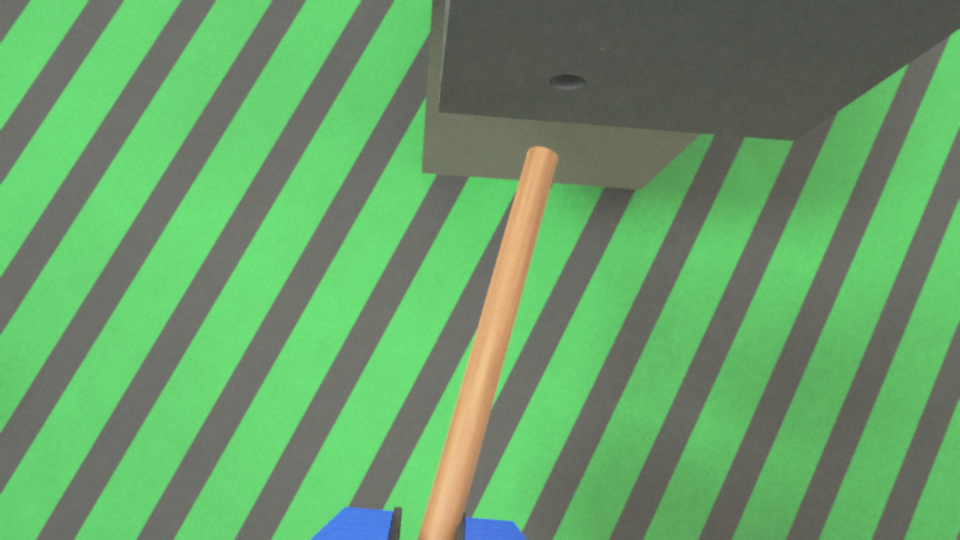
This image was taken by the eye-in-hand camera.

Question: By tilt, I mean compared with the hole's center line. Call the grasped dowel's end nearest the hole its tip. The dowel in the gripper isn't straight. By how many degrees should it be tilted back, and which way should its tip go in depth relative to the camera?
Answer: 13°, tip toward the camera

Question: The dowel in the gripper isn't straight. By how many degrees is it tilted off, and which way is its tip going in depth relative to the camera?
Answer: 13°, tip away from the camera

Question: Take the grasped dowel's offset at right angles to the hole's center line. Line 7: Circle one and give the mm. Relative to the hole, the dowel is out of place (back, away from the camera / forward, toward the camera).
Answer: Back, away from the camera, 4 mm

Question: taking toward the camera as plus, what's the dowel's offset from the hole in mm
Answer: -4 mm

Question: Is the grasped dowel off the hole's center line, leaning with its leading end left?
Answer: no

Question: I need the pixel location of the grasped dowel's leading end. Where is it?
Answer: [542, 155]

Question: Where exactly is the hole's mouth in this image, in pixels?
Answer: [567, 82]

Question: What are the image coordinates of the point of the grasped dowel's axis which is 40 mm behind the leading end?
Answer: [460, 453]

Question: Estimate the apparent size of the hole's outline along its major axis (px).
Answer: 38 px

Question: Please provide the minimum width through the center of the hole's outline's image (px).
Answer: 15 px

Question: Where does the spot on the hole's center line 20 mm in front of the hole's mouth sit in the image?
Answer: [561, 235]

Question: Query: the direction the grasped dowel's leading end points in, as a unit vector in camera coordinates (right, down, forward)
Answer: [0.26, -0.90, 0.36]

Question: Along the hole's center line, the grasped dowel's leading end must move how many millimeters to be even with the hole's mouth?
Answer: 8 mm

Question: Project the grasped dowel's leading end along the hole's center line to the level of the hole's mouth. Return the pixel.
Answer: [545, 94]

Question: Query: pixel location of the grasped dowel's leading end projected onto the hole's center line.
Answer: [564, 145]
